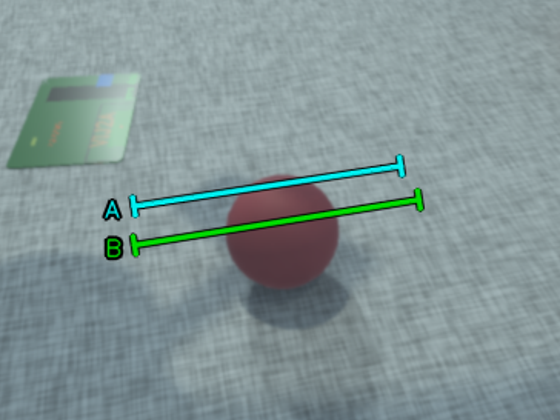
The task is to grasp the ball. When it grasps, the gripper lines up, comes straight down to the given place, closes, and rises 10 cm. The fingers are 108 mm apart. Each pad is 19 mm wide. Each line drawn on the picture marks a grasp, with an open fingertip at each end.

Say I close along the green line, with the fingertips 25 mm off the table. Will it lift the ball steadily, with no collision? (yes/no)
yes
